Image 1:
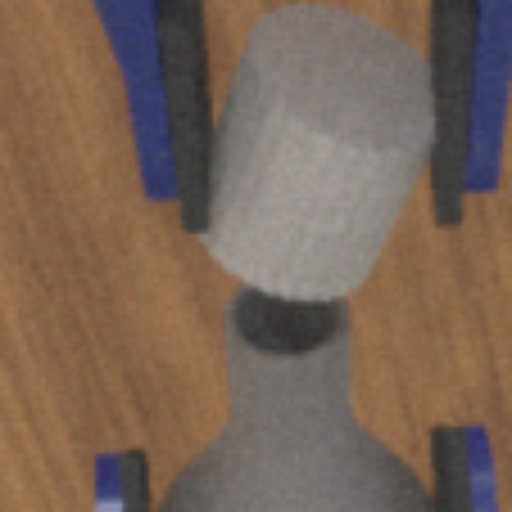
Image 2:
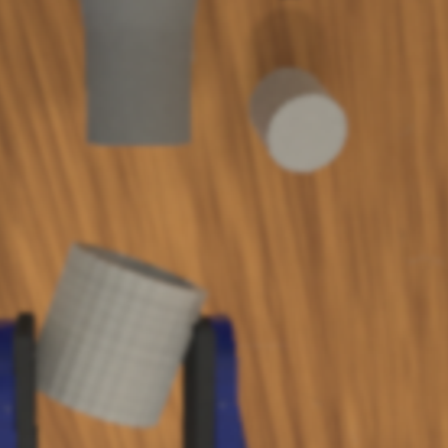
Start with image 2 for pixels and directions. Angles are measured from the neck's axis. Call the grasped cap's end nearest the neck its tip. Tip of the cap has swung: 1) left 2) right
2
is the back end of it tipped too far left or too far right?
left
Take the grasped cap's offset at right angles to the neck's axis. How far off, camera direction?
3.3 mm too close to the camera.
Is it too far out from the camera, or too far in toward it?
Too far in toward the camera, 3.3 mm.
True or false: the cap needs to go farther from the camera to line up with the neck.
True
